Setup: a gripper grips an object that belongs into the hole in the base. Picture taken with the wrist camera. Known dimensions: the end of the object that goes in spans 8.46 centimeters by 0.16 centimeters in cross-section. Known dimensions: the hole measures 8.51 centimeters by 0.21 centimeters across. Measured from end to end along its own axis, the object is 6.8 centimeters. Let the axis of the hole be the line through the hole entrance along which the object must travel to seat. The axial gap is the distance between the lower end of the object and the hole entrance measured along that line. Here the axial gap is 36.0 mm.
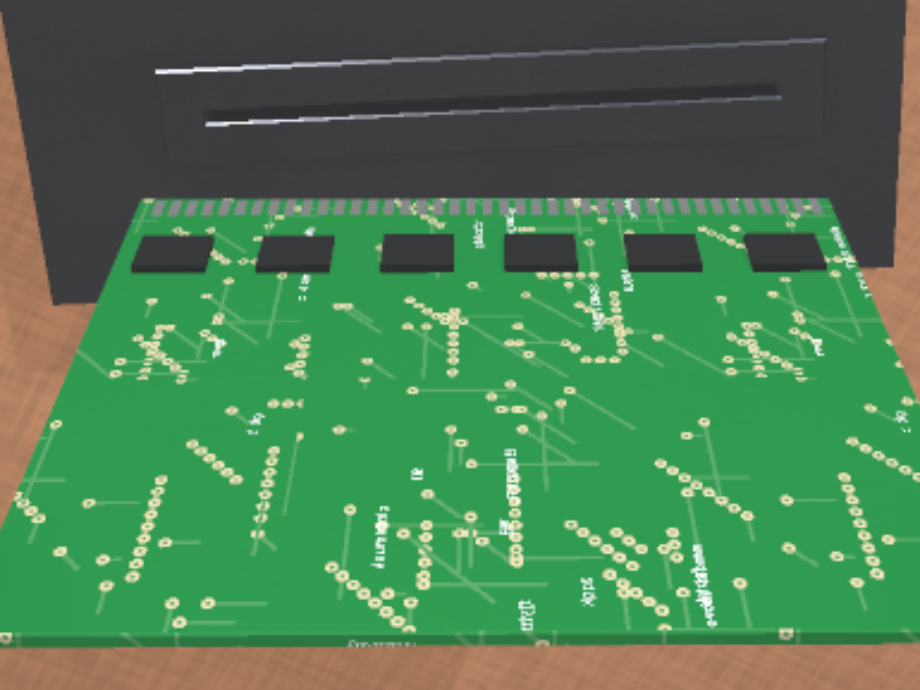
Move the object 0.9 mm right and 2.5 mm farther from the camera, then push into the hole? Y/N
No. Tilt the object's tail end 3° closer to the camera, pivoting on its leading end. Turn it 3° counterclockwise, as seen from its tail end. Then make that move, and guide it straight in.
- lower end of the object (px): [485, 203]
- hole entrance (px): [491, 103]
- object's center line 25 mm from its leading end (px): [486, 323]
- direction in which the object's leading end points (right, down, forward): [-0.01, -0.38, 0.92]
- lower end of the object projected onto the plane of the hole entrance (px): [485, 88]
